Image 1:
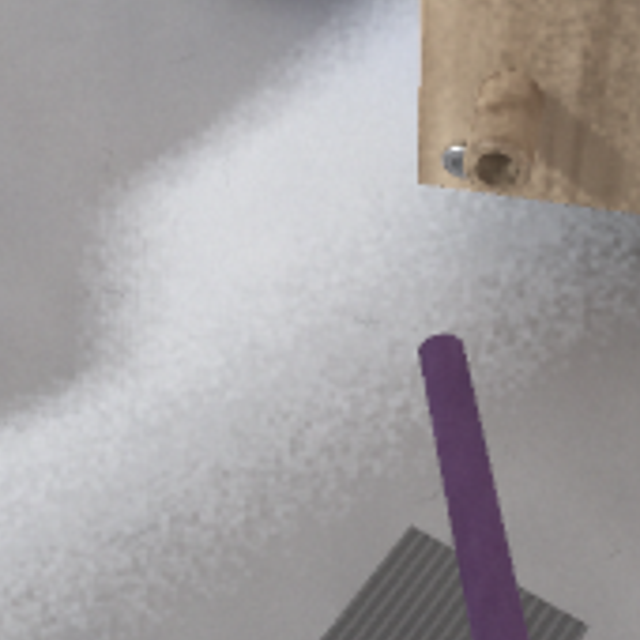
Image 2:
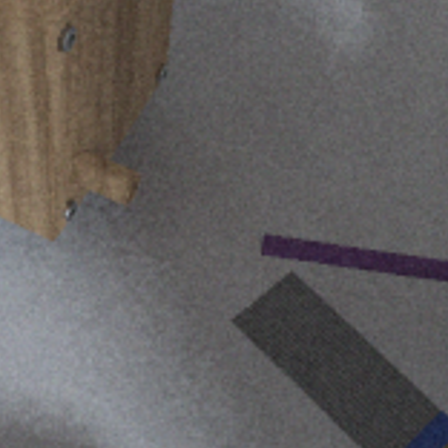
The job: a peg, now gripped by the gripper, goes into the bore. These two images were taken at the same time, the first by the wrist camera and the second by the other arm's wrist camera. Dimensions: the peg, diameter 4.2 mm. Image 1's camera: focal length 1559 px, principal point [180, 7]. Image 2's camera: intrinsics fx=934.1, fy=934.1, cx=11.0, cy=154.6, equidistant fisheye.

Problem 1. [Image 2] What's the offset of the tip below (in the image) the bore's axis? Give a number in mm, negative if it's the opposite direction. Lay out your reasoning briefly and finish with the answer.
Tip at [262, 244], bore at [133, 189]
Gap along the axis ≈ 29.0 mm
Pushed straight in, it lands at [130, 187]
Its miss has a component of 0.8 px toward the top of the picture
Scale that way ≈ 4.92 px/mm
Offset = 0.8 / 4.92 = 0.2 mm
Final answer: -0.2

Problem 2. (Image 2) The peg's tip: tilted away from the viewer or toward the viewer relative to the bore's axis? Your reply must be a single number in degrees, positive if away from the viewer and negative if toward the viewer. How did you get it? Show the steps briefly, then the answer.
If it were straight, the peg would be seen about 85° from end-on
It's seen about 94° from end-on
Its back end leans 94 - 85 = 9° away from the viewer, so its tip points toward the viewer
Final answer: -9

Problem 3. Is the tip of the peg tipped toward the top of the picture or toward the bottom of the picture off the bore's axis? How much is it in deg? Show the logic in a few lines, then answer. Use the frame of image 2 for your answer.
Tip at [262, 244]
30 mm back along its center line: [409, 265]
If it were straight, that would be at [402, 304]
The difference has a component of 38.9 px toward the top of the picture
At about 5.17 px/mm, that's 38.9 / 5.17 = 7.5 mm
Its back end leans asin(7.5 / 30) = 14° that way, so its tip points toward the bottom of the picture
Final answer: 14 degrees down

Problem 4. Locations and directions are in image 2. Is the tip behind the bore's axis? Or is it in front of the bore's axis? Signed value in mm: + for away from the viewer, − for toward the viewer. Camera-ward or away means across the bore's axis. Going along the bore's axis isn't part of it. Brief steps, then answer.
Image 2: tip at [262, 244], bore at [133, 189]
Image 1: tip at [440, 348], bore at [496, 170]
Let g be the gap along the axis, d the offset away from image 2's camera, and s the offset downward in image 2
s ≈ -0.2 mm
In image 2 it looks 27.5 mm out along the axis: 0.97 g + 0.23 d = 27.5
In image 1 it looks -1.7 mm across the axis (right is positive): 0.65 d - 0.76 s = -1.7
Solving: g = 29.0 mm, d = -2.8 mm
Final answer: -2.8
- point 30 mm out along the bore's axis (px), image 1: [454, 377]
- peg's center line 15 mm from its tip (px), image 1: [467, 479]
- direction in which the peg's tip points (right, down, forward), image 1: [-0.01, -0.55, 0.84]
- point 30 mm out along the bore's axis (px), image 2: [267, 247]
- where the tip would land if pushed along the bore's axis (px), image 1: [483, 150]
